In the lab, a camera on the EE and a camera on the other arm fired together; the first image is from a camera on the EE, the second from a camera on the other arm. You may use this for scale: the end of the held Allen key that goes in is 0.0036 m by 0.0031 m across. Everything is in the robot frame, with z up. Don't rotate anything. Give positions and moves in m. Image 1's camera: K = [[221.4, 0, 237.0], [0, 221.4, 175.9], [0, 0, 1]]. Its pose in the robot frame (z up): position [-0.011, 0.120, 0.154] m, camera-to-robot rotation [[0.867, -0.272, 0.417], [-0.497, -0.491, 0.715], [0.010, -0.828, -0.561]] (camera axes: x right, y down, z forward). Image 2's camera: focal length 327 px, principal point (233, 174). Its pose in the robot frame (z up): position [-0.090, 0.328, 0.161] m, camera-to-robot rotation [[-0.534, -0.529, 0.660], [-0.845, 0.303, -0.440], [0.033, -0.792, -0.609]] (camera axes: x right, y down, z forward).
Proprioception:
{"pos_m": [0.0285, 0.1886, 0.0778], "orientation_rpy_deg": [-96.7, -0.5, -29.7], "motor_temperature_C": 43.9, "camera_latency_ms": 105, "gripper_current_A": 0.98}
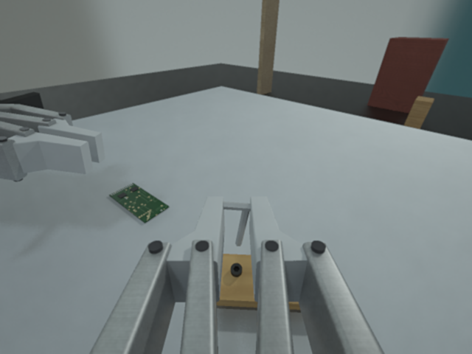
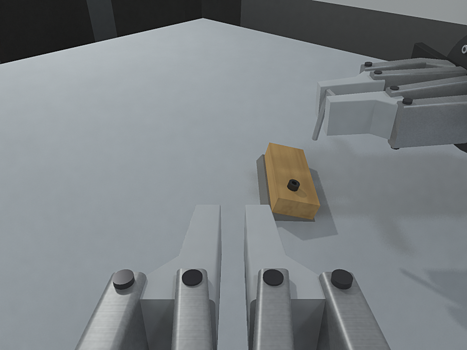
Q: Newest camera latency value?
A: 105 ms

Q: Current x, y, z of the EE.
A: [0.0285, 0.1886, 0.0778]
